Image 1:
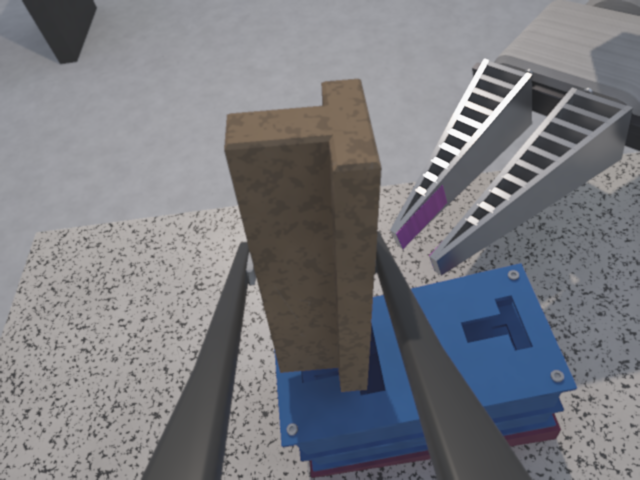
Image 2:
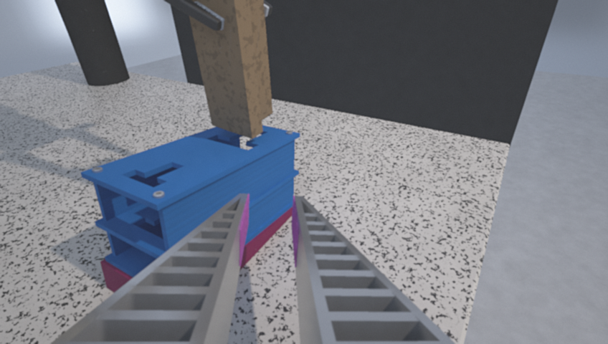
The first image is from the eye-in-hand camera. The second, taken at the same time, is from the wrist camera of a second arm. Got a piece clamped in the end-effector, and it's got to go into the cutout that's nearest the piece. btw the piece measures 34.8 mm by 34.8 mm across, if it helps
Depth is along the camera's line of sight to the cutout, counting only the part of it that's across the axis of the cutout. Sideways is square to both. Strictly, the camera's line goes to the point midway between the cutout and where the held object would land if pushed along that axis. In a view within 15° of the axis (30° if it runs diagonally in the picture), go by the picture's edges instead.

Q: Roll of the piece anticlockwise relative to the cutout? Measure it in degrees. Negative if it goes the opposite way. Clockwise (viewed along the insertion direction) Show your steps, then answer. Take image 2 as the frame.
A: Across its tip, its midline runs from [231, 116] to [268, 128]
Matched to the cutout, that would run from [230, 116] to [269, 127]
So it's rolled about 2° clockwise
Answer: -2
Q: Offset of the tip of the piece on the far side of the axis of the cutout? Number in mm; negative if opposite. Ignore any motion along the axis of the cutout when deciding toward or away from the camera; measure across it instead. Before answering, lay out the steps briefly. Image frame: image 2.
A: Image 2: tip at [249, 122], cutout at [244, 136]
Image 1: tip at [320, 355], cutout at [338, 359]
Let g be the gap along the axis, d the offset away from image 2's camera, and s the offset to the right in image 2
s ≈ 3.9 mm
In image 2 it looks 9.8 mm out along the axis: 0.95 g + 0.32 d = 9.8
In image 1 it looks -5.8 mm across the axis (right is positive): -0.93 d - 0.37 s = -5.8
Solving: g = 8.7 mm, d = 4.7 mm
Answer: +4.7
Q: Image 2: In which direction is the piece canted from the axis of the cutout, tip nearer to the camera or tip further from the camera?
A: further
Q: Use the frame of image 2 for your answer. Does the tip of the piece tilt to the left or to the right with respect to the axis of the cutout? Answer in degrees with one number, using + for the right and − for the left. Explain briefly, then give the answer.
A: Tip at [249, 122]
50 mm back along its center line: [239, 45]
If it were straight, that would be at [246, 43]
The difference has a component of 7.0 px to the left
At about 1.69 px/mm, that's 7.0 / 1.69 = 4.1 mm
Its tail end leans asin(4.1 / 50) = 5° that way, so its tip points to the right
Answer: +5
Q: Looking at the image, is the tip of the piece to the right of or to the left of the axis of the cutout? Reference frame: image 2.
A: right
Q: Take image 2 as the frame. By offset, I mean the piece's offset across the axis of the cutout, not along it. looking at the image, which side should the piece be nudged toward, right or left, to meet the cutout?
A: left
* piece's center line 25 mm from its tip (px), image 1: [317, 325]
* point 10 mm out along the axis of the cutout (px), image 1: [334, 350]
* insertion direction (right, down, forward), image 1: [0.23, 0.56, 0.79]
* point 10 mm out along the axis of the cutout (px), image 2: [243, 122]
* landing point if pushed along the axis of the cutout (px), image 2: [249, 134]
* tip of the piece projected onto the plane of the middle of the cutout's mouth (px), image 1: [325, 362]
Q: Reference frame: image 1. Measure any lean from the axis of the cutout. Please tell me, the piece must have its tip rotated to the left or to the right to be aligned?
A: To the right.
